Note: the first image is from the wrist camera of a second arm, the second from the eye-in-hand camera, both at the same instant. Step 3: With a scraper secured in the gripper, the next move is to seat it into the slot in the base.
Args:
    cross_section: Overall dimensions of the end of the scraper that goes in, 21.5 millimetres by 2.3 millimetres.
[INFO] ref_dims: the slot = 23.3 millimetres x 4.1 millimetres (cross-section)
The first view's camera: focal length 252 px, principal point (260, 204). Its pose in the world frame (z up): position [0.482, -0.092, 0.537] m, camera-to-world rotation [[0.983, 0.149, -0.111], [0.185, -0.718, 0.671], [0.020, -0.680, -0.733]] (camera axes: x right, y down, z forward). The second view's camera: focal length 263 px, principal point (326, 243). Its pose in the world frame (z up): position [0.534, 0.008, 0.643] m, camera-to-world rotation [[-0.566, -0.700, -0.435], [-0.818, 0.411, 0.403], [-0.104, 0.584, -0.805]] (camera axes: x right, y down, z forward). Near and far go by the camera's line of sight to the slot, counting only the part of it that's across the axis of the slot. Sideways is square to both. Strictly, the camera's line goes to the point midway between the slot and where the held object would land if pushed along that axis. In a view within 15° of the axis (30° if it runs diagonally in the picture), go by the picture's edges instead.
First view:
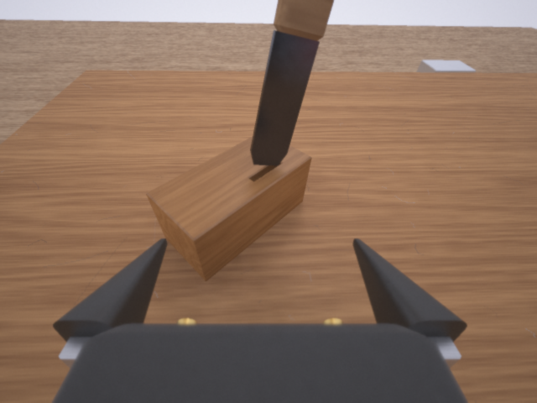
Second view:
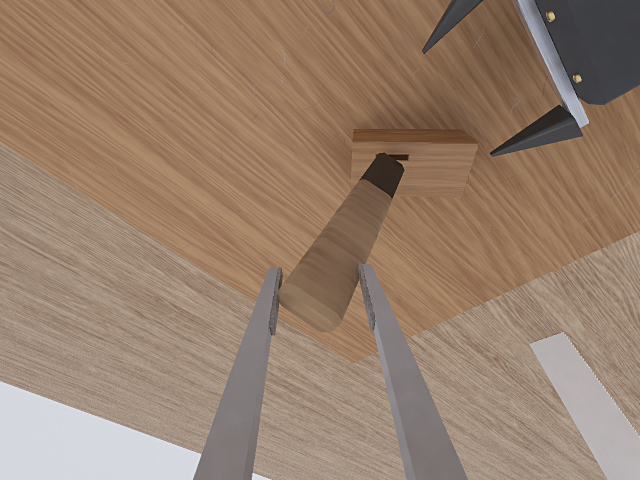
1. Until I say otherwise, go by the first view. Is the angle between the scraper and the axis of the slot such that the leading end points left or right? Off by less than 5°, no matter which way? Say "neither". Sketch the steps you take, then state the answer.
Leading end at (265, 164)
50 mm back along its center line: (289, 67)
If it were straight, that would be at (270, 70)
The difference has a component of 20.0 px right
At about 2.29 px/mm, that's 20.0 / 2.29 = 8.7 mm
Its rear end leans asin(8.7 / 50) = 10° that way, so its leading end points left
So: left
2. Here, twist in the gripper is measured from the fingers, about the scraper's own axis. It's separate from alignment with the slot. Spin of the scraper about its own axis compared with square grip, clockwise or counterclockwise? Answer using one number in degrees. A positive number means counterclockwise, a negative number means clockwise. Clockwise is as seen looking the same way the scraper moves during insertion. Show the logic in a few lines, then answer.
Across its leading end, its midline runs from (253, 164) to (277, 165)
Square in the fingers, that would run from (256, 167) to (274, 162)
So it's rolled about 28° clockwise
So: -28
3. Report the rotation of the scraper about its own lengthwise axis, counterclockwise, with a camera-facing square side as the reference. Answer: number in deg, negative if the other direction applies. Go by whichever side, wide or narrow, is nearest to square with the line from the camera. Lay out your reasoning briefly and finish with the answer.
Across its leading end, its midline runs from (253, 164) to (277, 165)
Square to the camera, that would run from (252, 161) to (278, 168)
So it's rolled about 26° counterclockwise
So: +26
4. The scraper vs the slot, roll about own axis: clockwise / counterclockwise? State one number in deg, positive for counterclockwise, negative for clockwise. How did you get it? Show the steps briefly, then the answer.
Across its leading end, its midline runs from (253, 164) to (277, 165)
Matched to the slot, that would run from (256, 167) to (274, 162)
So it's rolled about 28° clockwise
So: -28
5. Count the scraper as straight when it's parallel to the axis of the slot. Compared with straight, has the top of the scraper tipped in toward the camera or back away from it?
It has tipped 12 degrees back away from the camera.
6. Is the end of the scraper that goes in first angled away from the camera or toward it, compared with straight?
toward
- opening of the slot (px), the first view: (265, 169)
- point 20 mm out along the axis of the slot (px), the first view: (267, 139)
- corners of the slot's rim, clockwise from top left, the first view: (248, 177), (276, 159), (281, 162), (253, 181)
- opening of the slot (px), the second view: (392, 157)
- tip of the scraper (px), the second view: (393, 159)
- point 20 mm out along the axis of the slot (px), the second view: (395, 167)
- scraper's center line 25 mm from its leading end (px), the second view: (386, 171)
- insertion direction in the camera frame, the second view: [0.10, -0.58, 0.81]
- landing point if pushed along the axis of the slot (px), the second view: (392, 157)
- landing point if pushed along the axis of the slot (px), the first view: (265, 169)
